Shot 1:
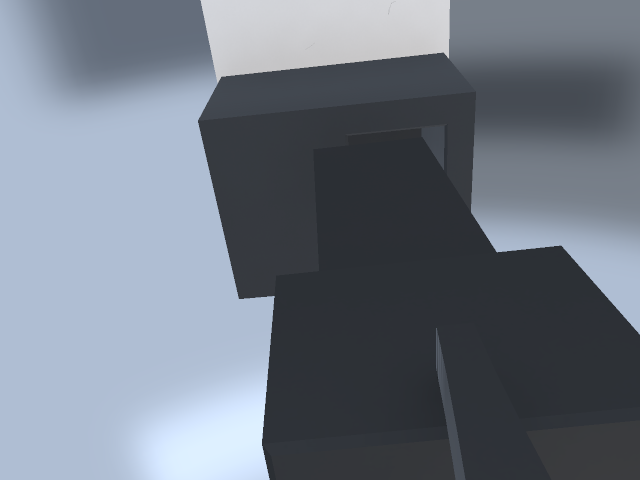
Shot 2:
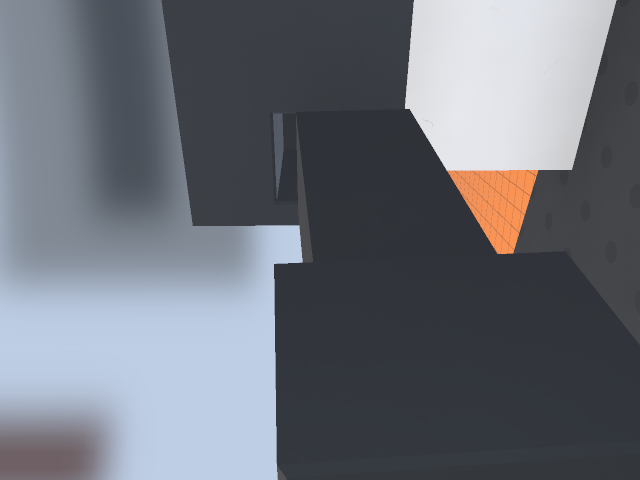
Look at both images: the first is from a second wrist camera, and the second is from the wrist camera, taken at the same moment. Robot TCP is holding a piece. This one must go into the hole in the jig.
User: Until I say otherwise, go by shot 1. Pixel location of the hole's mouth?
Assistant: [397, 175]
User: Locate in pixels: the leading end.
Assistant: [370, 192]
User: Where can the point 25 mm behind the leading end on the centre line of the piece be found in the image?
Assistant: [379, 223]
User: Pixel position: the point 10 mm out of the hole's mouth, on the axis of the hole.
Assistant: [401, 186]
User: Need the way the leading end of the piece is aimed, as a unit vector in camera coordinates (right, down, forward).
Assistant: [-0.03, -0.46, 0.89]
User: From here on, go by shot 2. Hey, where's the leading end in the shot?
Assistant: [350, 161]
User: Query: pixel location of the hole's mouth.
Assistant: [322, 160]
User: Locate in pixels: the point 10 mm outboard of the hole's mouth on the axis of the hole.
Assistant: [322, 170]
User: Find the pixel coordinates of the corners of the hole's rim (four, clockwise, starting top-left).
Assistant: [272, 114], [371, 114], [367, 201], [276, 202]
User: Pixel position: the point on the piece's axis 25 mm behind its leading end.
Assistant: [361, 197]
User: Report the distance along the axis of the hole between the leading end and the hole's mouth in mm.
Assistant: 30.2 mm
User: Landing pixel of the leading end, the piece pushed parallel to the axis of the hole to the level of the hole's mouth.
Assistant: [346, 129]
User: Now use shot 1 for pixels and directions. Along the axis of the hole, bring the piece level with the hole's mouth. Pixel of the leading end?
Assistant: [364, 157]
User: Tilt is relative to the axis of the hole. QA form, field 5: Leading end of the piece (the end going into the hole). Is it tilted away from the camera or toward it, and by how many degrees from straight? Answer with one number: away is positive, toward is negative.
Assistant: 4°
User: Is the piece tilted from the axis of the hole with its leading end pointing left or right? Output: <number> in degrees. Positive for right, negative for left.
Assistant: -2
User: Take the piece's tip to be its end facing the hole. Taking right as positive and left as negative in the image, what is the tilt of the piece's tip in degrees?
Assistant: -2°
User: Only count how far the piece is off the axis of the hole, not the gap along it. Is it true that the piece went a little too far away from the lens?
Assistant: No
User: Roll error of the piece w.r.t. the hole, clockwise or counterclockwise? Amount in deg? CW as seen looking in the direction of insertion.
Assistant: 0°
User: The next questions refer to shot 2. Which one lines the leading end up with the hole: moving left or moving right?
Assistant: left
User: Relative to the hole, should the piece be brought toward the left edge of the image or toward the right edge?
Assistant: It should be brought toward the left edge.
